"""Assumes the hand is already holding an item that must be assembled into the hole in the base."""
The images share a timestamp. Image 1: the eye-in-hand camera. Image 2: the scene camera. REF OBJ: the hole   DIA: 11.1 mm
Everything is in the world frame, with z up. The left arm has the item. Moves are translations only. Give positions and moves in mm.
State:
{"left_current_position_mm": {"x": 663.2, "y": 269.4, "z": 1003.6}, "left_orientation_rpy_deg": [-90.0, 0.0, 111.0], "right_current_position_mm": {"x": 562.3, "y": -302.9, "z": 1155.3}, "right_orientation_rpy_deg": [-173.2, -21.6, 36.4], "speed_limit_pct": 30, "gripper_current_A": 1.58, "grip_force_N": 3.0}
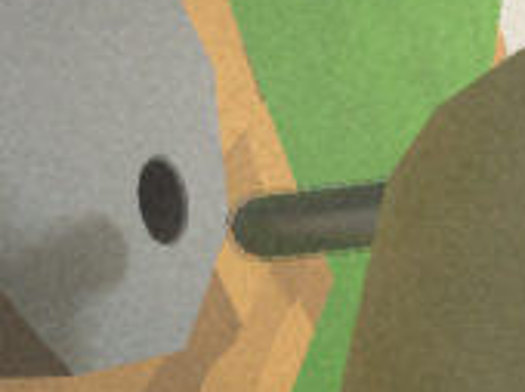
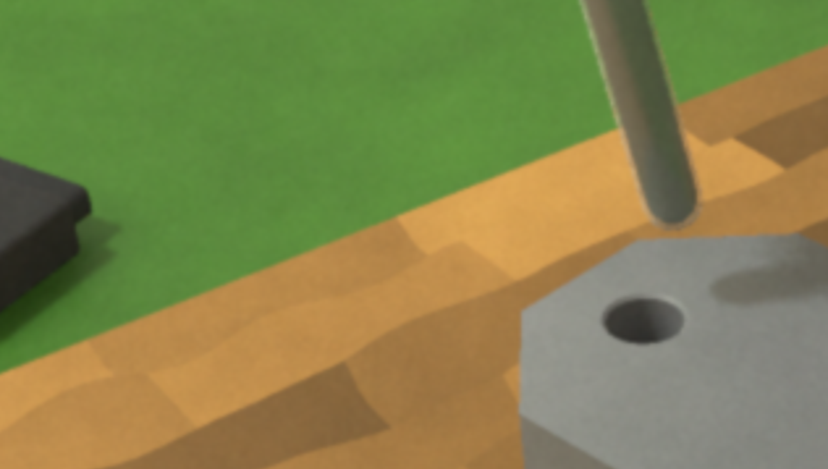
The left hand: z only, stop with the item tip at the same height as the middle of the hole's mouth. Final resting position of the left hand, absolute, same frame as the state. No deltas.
{"x": 663.2, "y": 269.4, "z": 991.7}

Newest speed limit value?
30%
